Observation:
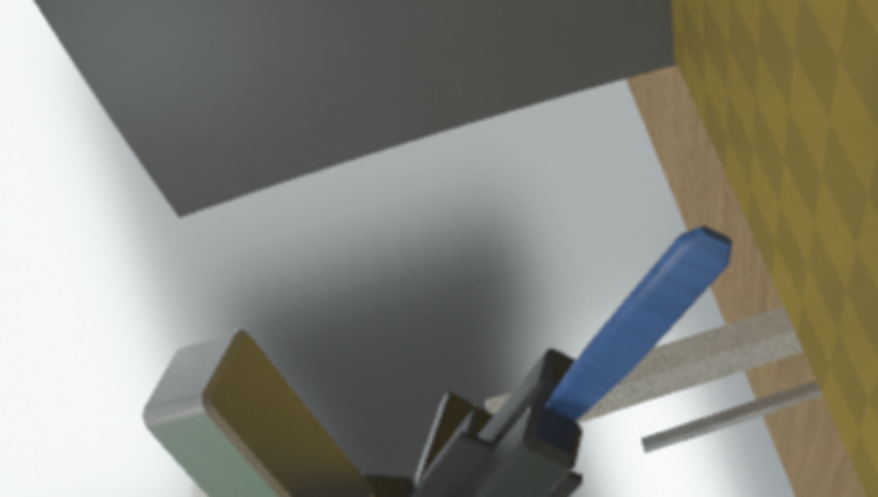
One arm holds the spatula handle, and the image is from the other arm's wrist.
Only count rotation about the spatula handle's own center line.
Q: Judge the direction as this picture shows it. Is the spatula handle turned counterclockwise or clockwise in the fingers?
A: Counterclockwise
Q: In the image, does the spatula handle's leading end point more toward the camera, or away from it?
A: Toward
